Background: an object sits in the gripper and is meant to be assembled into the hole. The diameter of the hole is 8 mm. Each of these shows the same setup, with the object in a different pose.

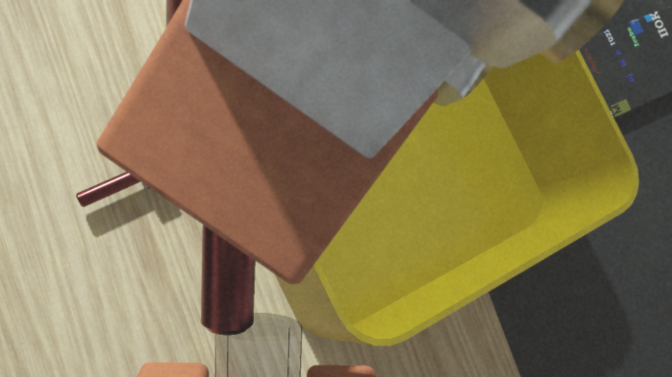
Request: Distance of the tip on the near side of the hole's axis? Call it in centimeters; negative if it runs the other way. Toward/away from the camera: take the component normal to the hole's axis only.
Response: 0.2
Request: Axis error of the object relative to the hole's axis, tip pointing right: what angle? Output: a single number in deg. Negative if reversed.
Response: -1

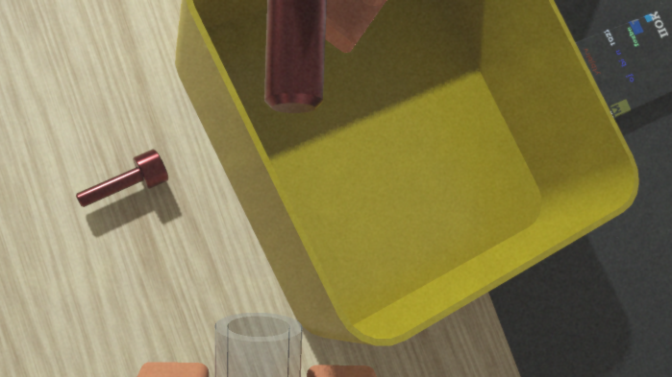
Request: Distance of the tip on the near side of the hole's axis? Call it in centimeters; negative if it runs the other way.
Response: 0.4
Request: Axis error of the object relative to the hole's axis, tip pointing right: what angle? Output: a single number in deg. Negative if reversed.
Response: -1

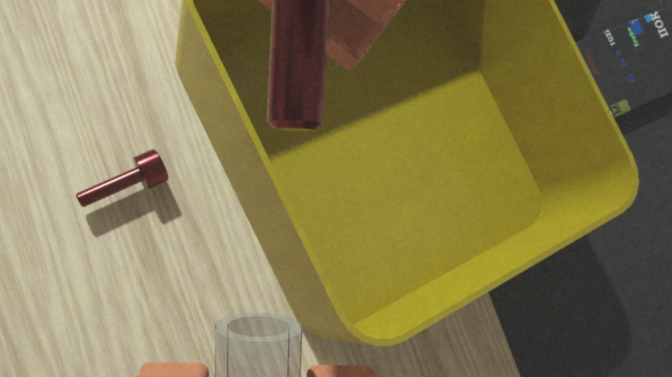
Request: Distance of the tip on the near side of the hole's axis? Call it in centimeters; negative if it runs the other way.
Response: 0.1
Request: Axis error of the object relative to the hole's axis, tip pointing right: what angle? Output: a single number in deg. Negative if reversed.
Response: -2

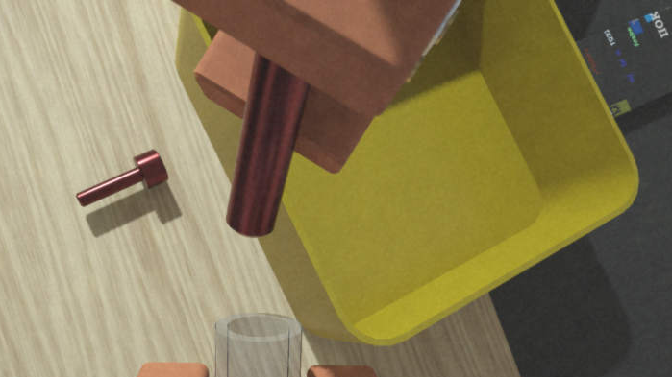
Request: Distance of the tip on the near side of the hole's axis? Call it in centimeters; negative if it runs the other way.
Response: -0.4
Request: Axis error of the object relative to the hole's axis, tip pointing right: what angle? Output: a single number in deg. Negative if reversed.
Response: -10

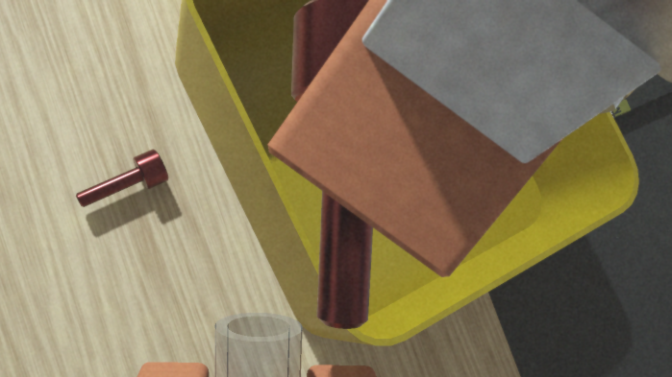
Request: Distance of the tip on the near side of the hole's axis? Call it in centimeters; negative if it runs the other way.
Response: -0.2
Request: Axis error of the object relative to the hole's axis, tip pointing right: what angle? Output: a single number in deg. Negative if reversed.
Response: 0
